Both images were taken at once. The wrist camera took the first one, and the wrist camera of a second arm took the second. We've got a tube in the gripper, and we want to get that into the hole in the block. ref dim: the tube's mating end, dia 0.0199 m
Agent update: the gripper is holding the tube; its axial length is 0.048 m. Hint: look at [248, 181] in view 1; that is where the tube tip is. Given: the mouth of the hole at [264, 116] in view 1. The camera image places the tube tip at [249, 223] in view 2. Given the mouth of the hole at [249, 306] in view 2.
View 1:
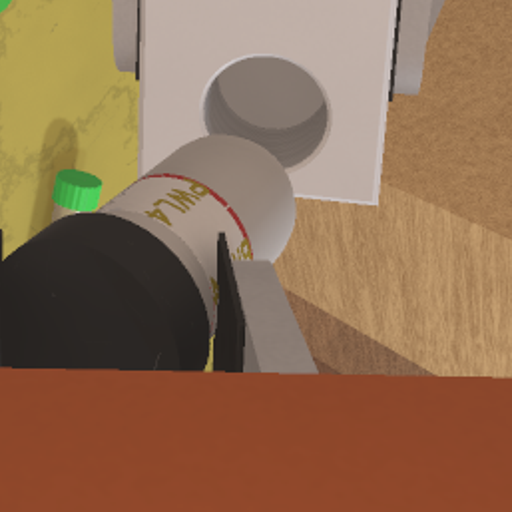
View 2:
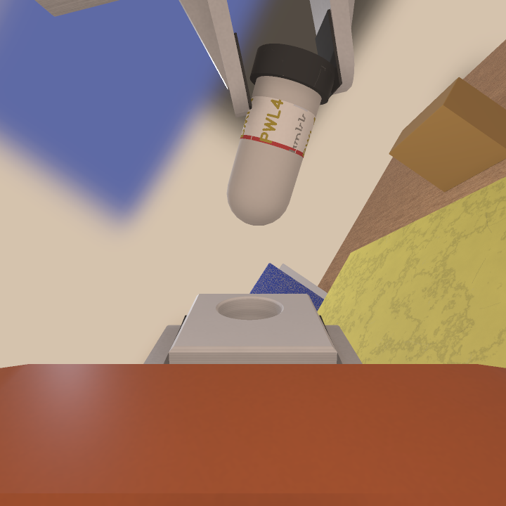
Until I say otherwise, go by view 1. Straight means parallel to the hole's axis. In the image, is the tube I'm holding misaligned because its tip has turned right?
Yes
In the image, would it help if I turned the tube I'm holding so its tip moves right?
No
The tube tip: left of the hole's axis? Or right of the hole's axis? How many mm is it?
left, 0.1 mm
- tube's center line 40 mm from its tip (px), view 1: [116, 307]
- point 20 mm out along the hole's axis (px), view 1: [253, 161]
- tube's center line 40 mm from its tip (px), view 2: [287, 93]
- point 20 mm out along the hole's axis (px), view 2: [249, 247]
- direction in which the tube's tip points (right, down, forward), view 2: [-0.28, 0.94, 0.19]
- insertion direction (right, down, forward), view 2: [0.00, 0.98, 0.20]
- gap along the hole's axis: 27.6 mm
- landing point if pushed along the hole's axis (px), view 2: [250, 306]
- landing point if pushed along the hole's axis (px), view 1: [263, 116]
